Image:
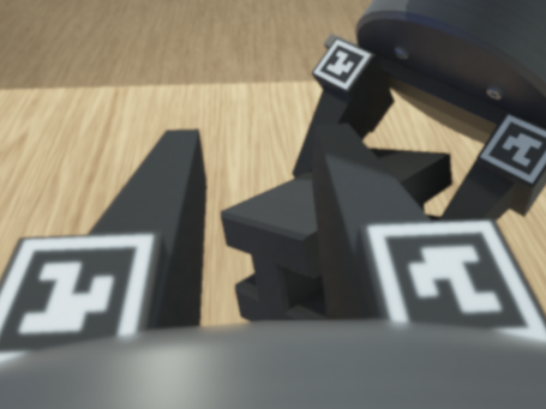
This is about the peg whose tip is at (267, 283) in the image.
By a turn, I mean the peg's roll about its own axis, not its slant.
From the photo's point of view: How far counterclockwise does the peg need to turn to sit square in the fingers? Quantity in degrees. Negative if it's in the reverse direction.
-27
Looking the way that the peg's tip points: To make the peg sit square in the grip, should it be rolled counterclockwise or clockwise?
counterclockwise
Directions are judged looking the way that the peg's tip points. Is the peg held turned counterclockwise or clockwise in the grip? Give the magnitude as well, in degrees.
27 degrees clockwise
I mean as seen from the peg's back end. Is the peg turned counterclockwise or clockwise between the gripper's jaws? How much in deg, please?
27 degrees clockwise
